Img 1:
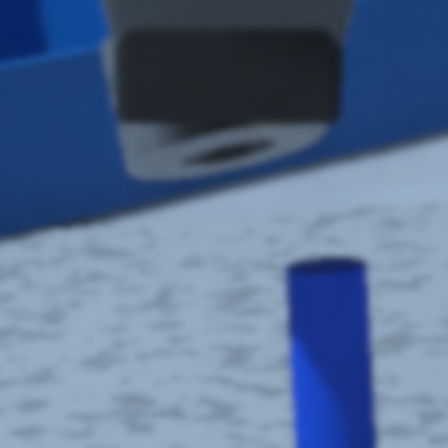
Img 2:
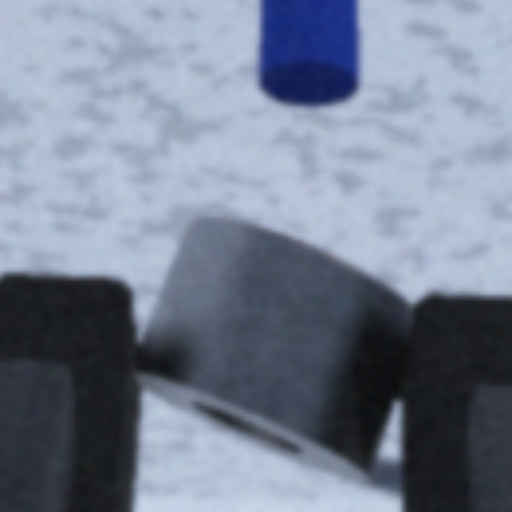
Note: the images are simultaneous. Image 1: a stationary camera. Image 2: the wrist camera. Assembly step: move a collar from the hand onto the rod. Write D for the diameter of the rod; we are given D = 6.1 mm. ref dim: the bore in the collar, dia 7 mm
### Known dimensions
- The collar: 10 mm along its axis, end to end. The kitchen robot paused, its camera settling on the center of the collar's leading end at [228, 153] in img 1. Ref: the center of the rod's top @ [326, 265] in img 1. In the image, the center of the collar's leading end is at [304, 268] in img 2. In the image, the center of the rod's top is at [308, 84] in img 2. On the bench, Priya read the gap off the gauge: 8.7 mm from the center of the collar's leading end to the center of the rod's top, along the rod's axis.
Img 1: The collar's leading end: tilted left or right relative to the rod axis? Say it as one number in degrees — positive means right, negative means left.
9
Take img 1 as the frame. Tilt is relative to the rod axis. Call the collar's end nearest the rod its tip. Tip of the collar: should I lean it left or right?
Left.
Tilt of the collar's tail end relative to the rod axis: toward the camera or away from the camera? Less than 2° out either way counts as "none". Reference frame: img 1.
Away
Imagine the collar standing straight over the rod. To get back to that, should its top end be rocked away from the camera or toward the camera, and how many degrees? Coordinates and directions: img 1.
Toward the camera, 20 degrees.
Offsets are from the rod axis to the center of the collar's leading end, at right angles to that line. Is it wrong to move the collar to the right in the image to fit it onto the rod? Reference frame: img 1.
No
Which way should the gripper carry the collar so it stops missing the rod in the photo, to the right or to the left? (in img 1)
It should carry it to the right.
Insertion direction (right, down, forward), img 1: [0.05, 0.98, 0.19]
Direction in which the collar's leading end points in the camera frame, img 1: [0.22, 0.96, -0.15]
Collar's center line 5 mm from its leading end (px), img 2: [274, 350]
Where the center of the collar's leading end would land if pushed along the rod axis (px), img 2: [305, 132]
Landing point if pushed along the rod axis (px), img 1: [235, 270]
